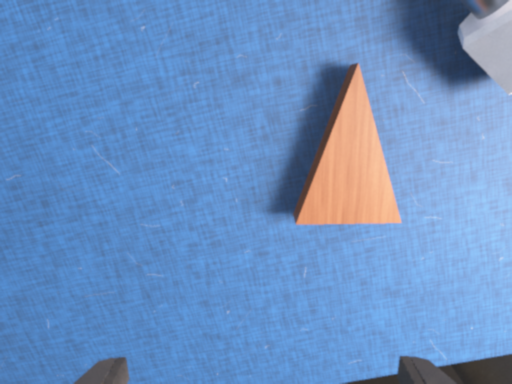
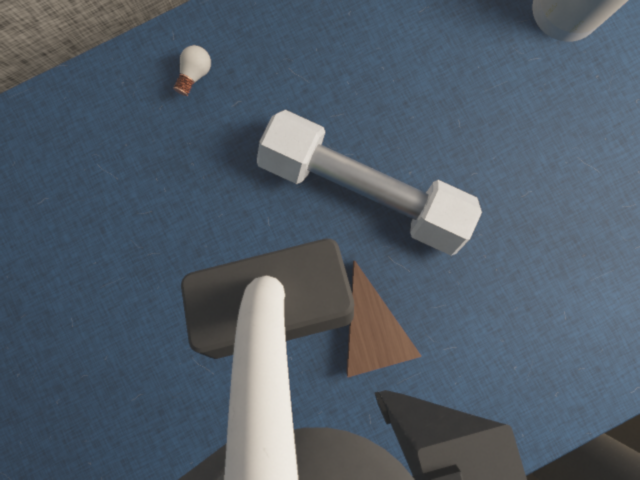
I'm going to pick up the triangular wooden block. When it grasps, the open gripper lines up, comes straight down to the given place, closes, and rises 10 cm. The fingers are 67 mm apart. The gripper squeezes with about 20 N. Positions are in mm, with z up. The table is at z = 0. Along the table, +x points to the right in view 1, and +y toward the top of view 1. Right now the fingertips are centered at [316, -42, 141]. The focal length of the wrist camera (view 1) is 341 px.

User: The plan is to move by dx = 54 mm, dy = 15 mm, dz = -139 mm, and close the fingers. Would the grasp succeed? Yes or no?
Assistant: Yes

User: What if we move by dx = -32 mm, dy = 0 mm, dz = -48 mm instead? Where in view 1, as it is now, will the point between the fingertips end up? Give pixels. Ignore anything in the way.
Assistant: [179, 268]

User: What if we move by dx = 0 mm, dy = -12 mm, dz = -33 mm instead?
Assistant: [261, 321]

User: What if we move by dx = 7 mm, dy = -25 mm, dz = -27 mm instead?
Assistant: [280, 364]
